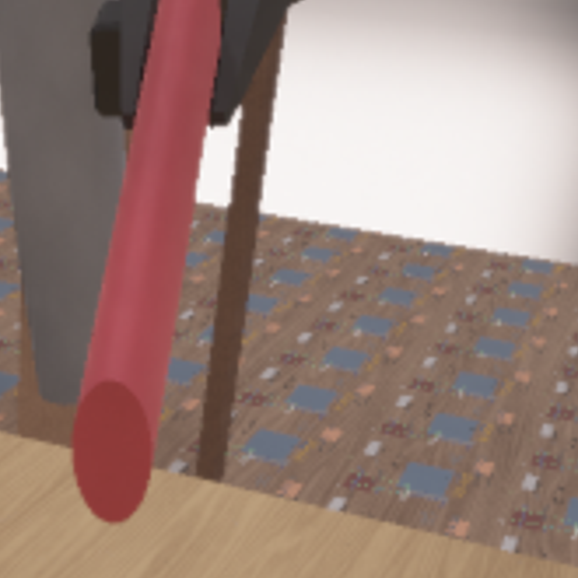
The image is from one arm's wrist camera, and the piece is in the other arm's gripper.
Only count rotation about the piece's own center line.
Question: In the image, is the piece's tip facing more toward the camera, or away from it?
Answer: Toward
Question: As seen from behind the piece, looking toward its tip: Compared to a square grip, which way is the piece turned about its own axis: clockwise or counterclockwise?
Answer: Counterclockwise
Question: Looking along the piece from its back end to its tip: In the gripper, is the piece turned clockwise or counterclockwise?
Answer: Counterclockwise
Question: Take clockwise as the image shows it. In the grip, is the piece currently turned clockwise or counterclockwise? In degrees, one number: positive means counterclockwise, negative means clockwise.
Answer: -6.4
